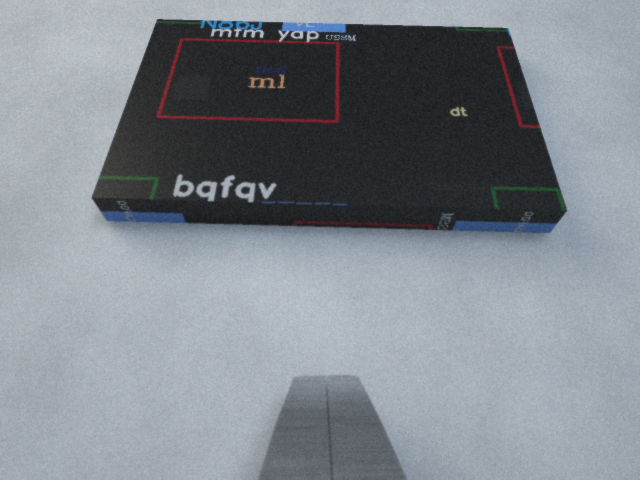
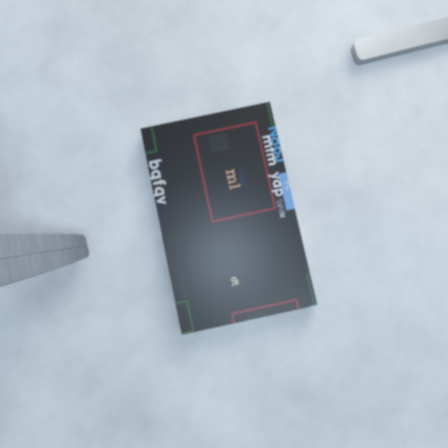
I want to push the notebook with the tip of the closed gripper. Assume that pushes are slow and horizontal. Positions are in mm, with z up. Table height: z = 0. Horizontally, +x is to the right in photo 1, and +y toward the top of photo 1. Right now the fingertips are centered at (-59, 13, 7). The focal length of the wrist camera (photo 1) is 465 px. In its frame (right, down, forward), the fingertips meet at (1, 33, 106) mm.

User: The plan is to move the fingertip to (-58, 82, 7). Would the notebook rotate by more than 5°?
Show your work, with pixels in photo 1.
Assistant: The push goes from (325, 384) to (327, 157).
In photo 1, it goes mostly up.
The center of mass is at (330, 113).
The push's line passes through the center of mass.
Pushing up, through the center of mass, slides it with almost no turn.
Answer: No

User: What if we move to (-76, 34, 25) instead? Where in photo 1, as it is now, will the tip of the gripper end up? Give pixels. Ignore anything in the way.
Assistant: (248, 262)

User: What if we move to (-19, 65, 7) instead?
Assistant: (460, 201)

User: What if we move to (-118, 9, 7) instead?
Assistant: (62, 398)

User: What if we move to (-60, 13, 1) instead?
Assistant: (321, 391)
